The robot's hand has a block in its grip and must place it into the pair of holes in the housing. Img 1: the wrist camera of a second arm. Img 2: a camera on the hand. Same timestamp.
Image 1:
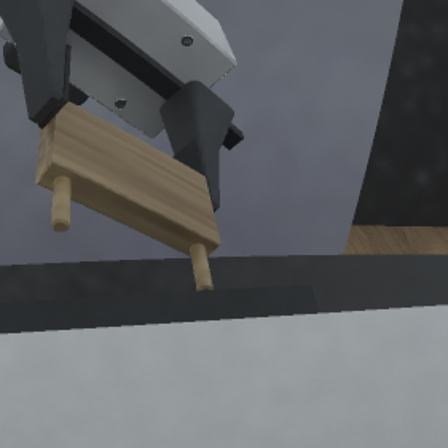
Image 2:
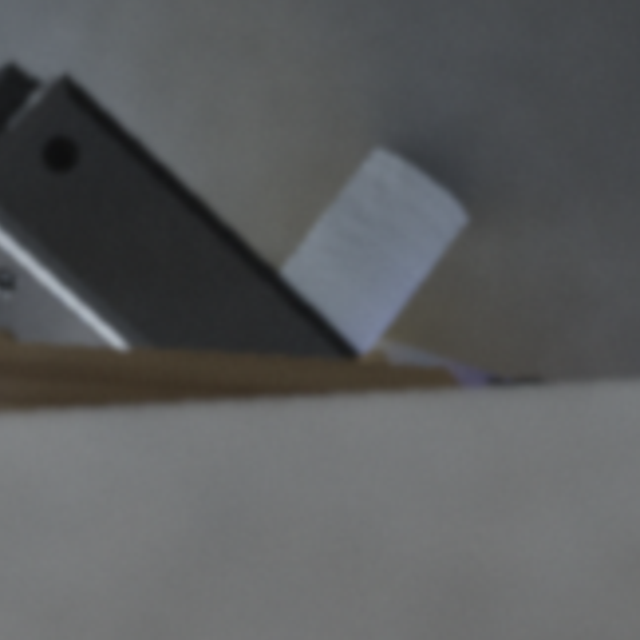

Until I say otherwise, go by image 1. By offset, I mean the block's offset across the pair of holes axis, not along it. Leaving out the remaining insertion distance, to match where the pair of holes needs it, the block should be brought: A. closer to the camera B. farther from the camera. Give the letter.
B

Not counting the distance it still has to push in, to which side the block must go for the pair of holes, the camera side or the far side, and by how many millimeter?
To the far side, 7 mm.

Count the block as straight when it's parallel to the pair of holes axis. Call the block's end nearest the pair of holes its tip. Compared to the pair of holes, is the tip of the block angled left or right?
Right.

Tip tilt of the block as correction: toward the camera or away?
As correction, the tip should be tilted 6° toward the camera.

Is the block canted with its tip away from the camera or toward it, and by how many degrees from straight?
Tip away from the camera, 6°

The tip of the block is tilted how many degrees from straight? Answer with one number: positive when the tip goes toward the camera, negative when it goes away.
-6°

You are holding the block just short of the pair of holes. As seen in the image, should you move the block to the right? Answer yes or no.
No

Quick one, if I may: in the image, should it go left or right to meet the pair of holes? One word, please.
left
